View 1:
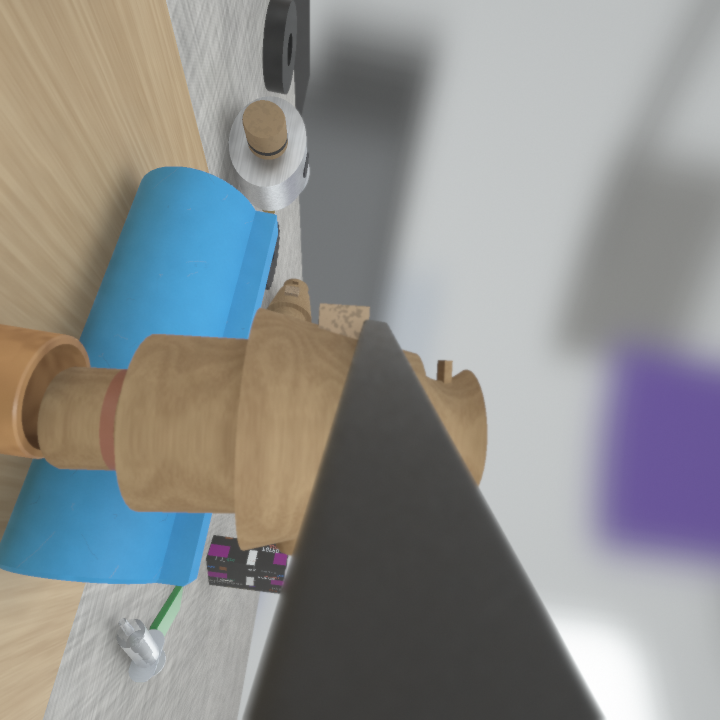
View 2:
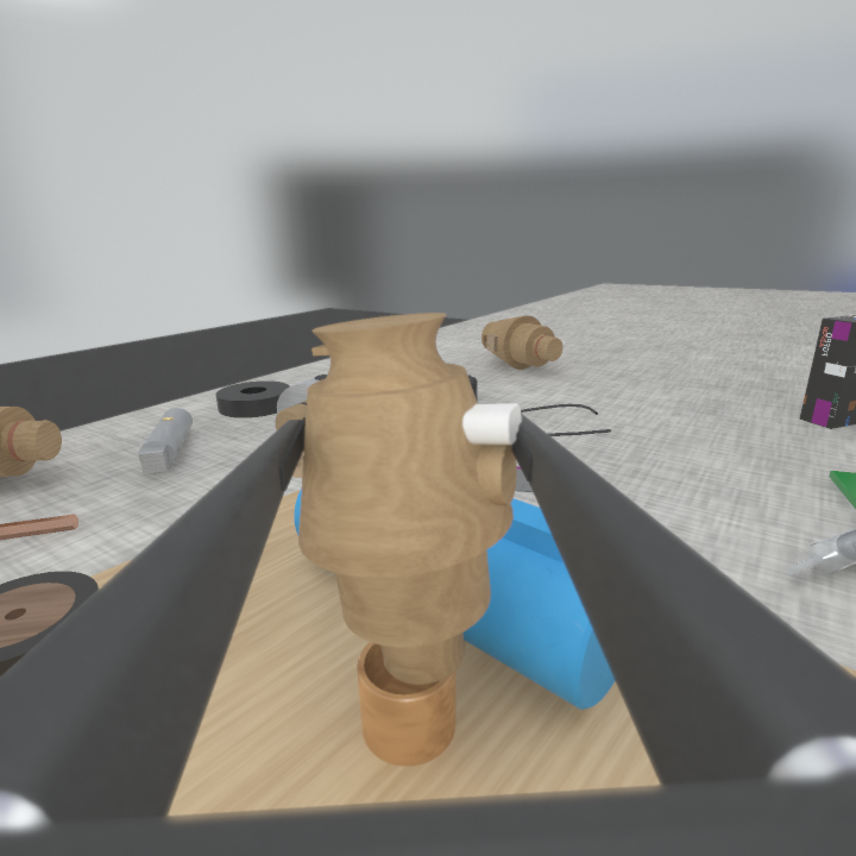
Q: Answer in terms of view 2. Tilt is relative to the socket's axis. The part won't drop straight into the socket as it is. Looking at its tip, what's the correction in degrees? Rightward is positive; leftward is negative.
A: -5°
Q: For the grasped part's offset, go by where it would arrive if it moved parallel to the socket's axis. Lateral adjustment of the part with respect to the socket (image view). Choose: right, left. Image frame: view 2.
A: Left
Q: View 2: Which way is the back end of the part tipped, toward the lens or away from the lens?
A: Away from the lens
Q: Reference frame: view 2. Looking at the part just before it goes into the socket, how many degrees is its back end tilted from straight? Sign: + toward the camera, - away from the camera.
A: -4°
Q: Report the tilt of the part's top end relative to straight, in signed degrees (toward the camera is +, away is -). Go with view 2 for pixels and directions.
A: -4°
